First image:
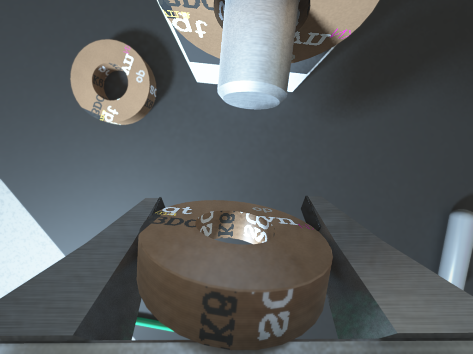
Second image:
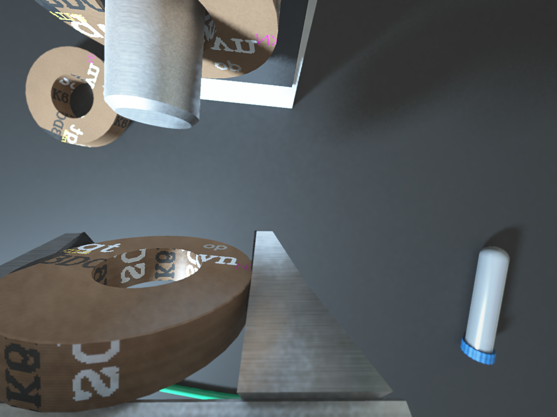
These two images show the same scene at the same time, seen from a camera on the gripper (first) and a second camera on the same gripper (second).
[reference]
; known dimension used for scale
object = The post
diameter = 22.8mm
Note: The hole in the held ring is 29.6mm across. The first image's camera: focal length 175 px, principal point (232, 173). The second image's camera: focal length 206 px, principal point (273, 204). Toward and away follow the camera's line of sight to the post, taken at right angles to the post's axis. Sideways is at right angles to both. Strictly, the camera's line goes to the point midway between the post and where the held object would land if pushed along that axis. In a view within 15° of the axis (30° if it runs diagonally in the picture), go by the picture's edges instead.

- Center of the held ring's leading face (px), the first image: (235, 223)
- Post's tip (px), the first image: (250, 101)
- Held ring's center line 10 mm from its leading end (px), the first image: (232, 248)
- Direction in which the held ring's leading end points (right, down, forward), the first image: [0.10, -0.99, -0.11]
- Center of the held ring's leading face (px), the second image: (153, 263)
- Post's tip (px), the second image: (156, 119)
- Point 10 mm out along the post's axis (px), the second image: (154, 155)
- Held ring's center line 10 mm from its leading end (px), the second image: (152, 293)
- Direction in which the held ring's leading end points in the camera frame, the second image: [0.10, -0.99, -0.11]
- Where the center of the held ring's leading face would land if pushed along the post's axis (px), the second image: (158, 122)
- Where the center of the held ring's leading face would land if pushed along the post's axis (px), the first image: (248, 103)
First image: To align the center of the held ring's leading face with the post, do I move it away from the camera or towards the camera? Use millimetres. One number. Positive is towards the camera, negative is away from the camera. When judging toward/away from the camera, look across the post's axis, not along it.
+2.4
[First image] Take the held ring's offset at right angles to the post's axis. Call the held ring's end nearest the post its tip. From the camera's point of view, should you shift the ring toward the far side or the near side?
The near side
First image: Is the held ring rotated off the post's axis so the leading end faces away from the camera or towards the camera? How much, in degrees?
0°
